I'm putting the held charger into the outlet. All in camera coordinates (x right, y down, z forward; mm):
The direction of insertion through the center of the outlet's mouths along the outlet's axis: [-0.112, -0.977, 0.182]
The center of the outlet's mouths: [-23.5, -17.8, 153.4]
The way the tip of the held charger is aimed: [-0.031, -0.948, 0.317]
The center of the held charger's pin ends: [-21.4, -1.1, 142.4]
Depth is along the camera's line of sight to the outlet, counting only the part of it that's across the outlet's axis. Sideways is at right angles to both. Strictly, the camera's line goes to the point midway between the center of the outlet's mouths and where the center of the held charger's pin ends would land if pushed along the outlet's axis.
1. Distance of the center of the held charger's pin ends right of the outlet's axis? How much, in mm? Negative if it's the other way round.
-1.0
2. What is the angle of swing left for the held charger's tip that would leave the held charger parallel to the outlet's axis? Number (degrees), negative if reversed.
6
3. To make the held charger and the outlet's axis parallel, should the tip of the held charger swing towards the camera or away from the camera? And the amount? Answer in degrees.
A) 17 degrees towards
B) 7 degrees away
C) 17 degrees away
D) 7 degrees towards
D
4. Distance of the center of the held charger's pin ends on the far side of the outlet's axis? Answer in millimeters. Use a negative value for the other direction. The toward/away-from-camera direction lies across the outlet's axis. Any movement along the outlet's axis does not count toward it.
-7.8
